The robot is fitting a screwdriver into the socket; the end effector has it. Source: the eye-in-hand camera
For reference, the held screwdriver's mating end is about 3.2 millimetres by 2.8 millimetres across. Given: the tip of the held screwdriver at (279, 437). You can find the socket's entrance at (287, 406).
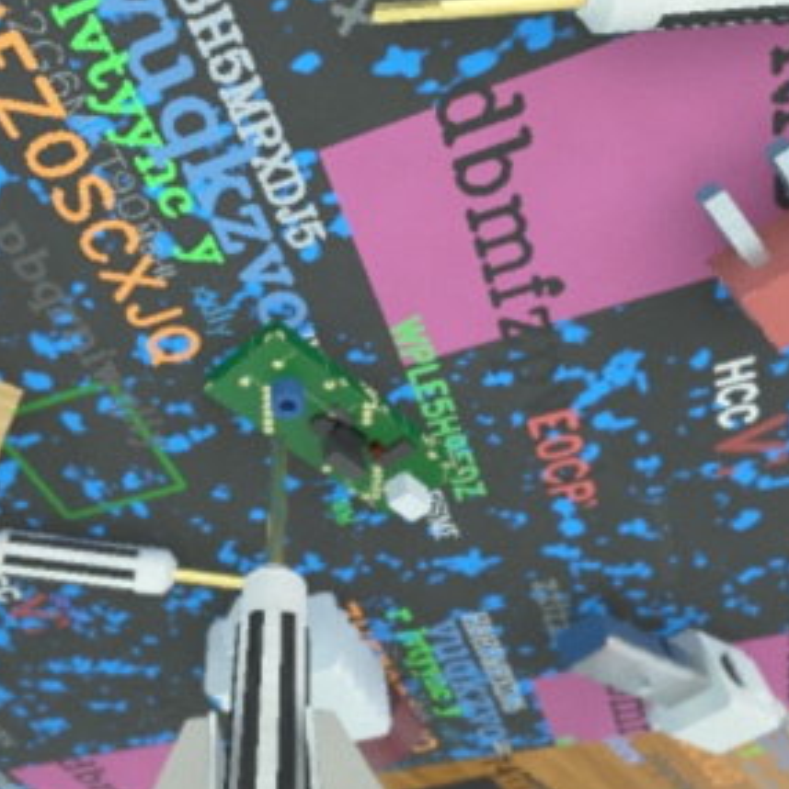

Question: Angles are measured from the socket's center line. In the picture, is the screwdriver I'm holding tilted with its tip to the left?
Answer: No
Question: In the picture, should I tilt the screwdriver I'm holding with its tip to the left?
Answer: Yes
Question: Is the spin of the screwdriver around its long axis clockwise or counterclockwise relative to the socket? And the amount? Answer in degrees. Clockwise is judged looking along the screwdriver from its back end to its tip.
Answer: Can't tell exactly from this view: probably between 63° clockwise and 6° clockwise. I'd look again from closer, or from another side.
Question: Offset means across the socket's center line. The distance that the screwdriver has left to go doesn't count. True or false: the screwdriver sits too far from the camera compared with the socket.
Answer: True
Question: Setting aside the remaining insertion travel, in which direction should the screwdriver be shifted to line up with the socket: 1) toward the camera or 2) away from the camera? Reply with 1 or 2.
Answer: 1
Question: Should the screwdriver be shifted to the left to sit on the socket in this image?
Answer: No
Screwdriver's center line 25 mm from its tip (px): (275, 542)
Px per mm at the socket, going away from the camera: 3.5
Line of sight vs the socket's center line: 45°
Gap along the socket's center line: 3 mm
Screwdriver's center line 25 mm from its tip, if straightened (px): (281, 543)
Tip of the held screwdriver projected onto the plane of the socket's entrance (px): (279, 428)
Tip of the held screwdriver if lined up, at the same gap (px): (287, 415)
